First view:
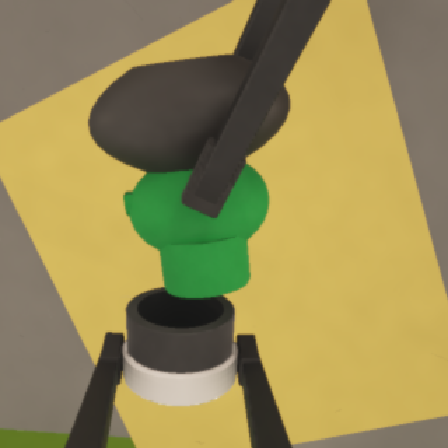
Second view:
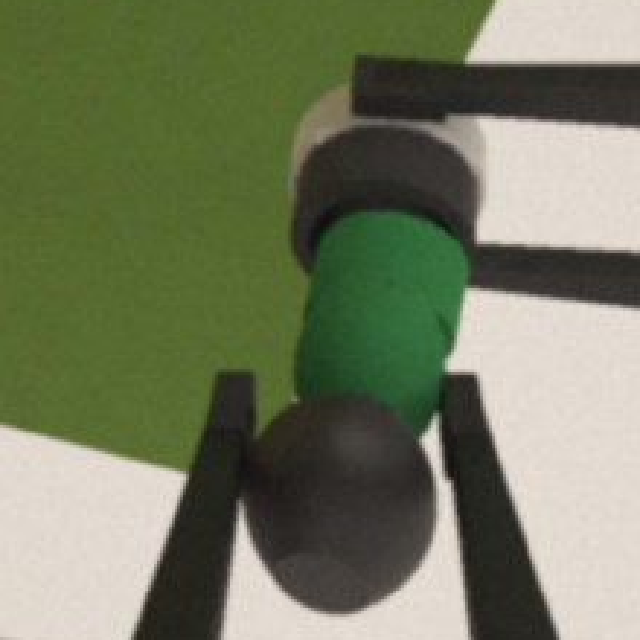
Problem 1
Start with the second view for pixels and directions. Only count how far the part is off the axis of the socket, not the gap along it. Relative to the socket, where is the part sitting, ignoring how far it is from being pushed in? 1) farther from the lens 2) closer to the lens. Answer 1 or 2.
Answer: 2

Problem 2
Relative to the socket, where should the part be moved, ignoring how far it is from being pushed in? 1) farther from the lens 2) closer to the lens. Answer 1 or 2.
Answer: 1

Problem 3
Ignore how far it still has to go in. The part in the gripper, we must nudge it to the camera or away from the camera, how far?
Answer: Away from the camera, 8 mm.

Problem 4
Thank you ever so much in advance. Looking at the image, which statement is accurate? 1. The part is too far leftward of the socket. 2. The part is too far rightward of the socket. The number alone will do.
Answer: 2

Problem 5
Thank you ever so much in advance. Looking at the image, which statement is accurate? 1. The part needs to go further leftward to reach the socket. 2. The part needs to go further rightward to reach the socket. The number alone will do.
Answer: 1

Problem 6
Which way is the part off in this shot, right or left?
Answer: It's off to the right.

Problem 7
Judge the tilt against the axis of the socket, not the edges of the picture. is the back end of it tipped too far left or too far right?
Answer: left

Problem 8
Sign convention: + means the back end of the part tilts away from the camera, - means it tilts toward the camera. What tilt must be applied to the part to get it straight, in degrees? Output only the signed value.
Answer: -8

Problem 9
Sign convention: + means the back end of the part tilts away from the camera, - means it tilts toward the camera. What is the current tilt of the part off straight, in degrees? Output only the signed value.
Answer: +8

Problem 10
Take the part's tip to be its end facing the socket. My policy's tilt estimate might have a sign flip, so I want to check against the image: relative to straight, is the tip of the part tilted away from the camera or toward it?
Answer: The tip is tilted toward the camera.
